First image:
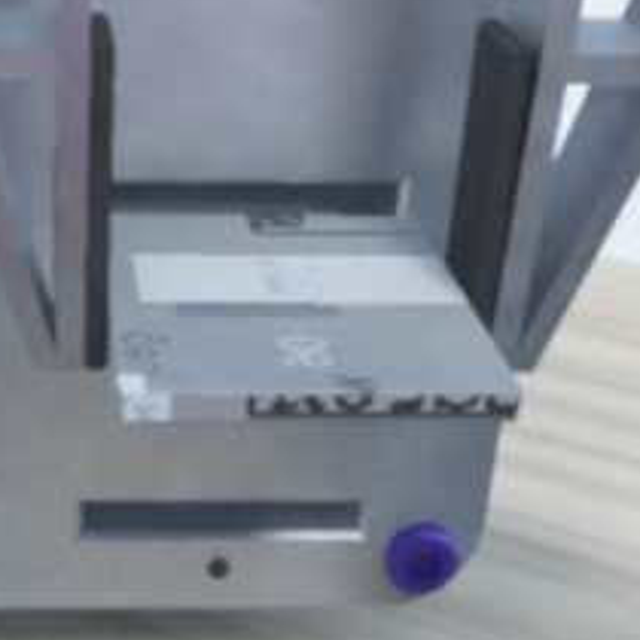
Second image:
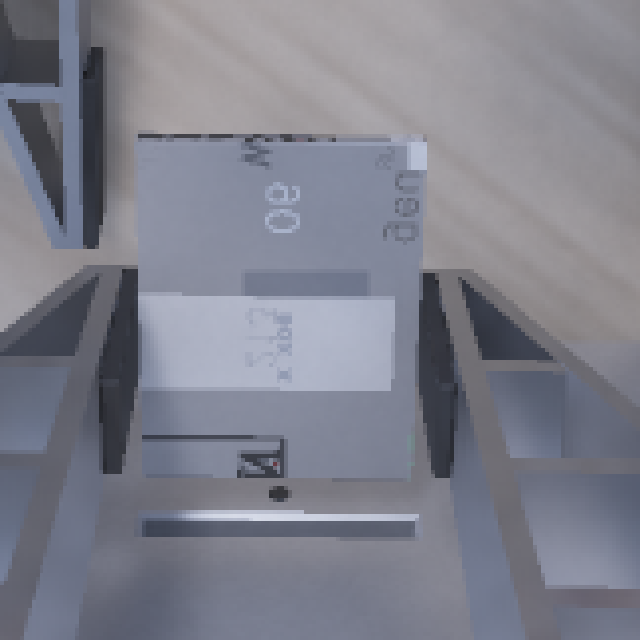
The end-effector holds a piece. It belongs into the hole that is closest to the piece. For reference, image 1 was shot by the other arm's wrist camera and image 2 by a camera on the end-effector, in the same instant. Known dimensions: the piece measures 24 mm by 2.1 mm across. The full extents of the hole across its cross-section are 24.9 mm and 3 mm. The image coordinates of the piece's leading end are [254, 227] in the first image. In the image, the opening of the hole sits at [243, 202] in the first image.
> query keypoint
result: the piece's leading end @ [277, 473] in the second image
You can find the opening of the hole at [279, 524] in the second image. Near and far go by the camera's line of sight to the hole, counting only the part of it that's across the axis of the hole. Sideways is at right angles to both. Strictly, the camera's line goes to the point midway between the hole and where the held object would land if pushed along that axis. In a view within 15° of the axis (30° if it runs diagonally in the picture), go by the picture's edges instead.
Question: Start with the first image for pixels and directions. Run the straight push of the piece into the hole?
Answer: Yes. It's lined up and straight, so slide it straight in.
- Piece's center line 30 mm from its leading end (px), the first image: [316, 393]
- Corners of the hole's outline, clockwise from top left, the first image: [85, 182], [402, 185], [397, 222], [85, 220]
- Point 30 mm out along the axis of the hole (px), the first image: [300, 353]
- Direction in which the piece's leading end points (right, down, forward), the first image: [-0.05, -0.53, 0.84]
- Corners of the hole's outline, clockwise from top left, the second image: [143, 514], [414, 517], [416, 535], [140, 532]
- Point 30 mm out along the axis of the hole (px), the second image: [282, 221]
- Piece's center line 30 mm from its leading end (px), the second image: [281, 160]
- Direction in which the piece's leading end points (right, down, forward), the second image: [-0.02, 0.93, 0.37]
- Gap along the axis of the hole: 5 mm
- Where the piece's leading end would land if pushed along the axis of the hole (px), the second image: [276, 523]
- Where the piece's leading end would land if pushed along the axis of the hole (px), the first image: [246, 205]

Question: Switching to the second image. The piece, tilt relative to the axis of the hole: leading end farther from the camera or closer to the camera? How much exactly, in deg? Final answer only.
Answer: 0°

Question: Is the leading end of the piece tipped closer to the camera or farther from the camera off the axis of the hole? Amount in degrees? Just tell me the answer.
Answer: 0°
